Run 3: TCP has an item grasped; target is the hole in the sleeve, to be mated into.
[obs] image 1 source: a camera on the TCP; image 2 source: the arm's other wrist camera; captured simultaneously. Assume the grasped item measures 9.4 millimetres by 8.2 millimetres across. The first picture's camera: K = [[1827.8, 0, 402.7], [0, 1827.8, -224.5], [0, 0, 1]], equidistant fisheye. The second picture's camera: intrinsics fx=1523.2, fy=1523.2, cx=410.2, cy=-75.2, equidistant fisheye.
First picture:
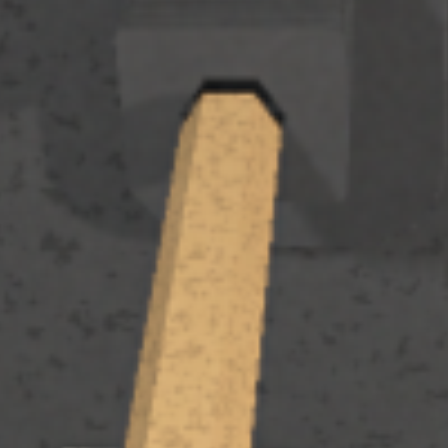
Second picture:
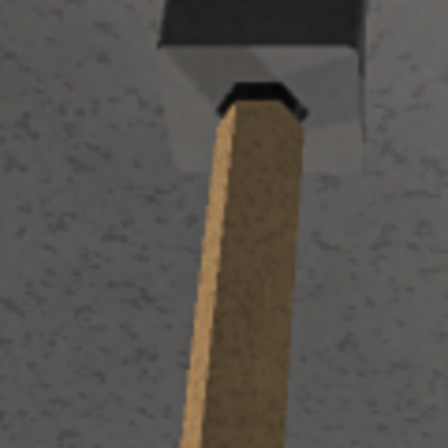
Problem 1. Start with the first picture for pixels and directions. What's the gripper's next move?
It's lined up and straight, so guide it straight in.
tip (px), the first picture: (230, 130)
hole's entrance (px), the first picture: (233, 118)
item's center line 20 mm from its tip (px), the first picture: (212, 261)
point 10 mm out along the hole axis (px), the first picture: (224, 180)
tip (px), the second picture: (260, 127)
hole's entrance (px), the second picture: (261, 112)
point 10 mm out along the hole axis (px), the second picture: (255, 182)
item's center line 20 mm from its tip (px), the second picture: (247, 276)
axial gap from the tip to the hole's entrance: 2.1 mm
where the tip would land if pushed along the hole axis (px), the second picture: (262, 112)
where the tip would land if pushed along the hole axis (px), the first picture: (232, 117)
